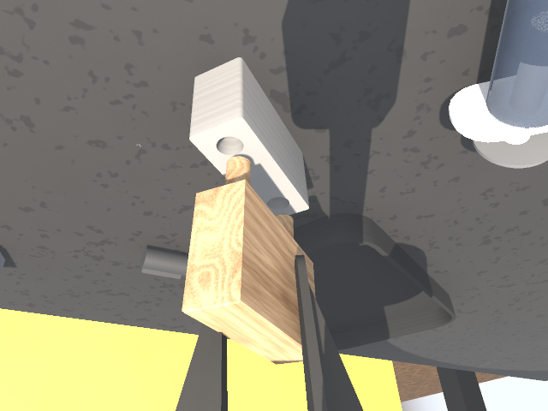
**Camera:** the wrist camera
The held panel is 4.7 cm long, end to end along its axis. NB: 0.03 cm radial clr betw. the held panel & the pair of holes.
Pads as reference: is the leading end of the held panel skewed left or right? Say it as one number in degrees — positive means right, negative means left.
3.5

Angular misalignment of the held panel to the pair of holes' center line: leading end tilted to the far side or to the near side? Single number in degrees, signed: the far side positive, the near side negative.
-0.2

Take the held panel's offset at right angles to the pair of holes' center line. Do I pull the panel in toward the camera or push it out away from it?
Pull it in toward the camera, 4.7 mm.

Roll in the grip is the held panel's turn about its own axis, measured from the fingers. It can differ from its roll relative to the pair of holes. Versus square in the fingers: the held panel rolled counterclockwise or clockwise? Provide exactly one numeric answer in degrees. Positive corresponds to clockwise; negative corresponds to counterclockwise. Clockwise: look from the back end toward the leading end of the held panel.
-24.1

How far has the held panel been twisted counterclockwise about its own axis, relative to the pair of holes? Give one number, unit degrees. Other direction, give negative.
-1.5

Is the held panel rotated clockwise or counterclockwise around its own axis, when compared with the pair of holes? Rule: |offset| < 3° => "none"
none

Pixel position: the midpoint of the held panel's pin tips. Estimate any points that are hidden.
(263, 193)

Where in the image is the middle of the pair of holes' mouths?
(256, 177)

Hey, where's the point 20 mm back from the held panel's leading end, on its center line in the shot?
(262, 247)

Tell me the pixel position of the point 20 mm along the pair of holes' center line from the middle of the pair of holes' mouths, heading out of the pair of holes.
(258, 231)

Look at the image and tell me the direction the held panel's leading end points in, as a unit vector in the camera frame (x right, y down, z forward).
[-0.01, -0.82, 0.57]

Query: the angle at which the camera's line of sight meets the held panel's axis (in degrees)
53.8

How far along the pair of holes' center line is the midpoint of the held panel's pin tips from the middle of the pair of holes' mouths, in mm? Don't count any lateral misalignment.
2.8 mm

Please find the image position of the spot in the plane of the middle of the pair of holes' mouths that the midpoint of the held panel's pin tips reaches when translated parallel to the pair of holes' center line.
(262, 186)
